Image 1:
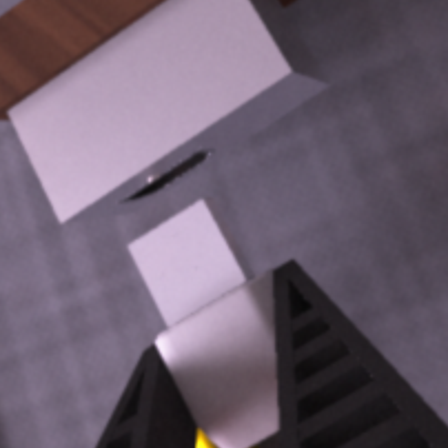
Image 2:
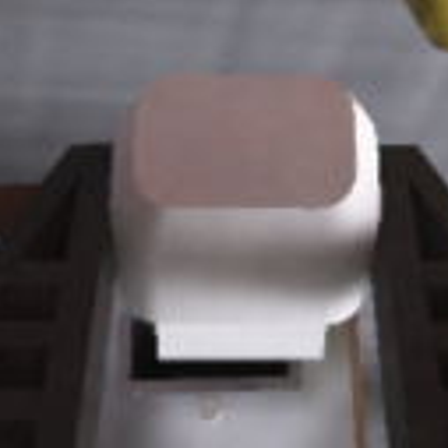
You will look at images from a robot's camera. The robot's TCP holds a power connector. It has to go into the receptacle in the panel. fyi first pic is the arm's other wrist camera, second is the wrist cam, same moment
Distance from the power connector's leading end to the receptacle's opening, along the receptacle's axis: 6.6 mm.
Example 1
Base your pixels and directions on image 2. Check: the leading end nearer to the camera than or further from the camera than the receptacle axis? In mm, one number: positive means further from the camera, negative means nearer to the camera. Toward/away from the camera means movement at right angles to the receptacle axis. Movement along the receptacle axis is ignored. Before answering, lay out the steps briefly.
Image 2: leading end at (241, 310), receptacle at (209, 330)
Image 1: leading end at (173, 219), receptacle at (171, 175)
Let g be the gap along the axis, d the offset away from image 2's camera, and s the offset to the right in image 2
s ≈ 3.1 mm
In image 2 it looks 1.6 mm out along the axis: 0.33 g + 0.95 d - 0.03 s = 1.6
In image 1 it looks 6.6 mm out along the axis: 0.98 g + 0.17 d + 0.06 s = 6.6
Solving: g = 6.6 mm, d = -0.5 mm
=> -0.5
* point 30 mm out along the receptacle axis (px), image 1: (258, 340)
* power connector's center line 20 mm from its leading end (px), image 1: (231, 330)
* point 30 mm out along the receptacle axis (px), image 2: (206, 203)
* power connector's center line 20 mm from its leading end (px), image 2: (243, 222)
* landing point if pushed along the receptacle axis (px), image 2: (240, 335)
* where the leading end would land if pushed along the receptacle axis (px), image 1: (155, 185)
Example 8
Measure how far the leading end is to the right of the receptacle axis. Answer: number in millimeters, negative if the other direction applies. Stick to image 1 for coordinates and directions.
-3.1
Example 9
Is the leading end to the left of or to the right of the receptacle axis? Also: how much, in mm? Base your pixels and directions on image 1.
3.1 mm left
